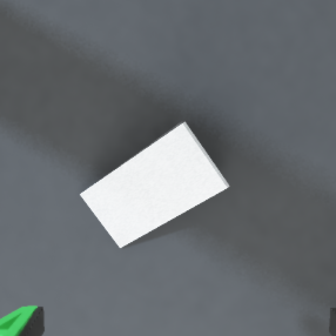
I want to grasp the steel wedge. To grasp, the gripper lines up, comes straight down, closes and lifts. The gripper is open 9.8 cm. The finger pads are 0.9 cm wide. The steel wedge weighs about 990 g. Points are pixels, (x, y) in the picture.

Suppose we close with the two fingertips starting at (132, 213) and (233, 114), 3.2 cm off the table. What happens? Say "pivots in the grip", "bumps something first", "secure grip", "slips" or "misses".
slips
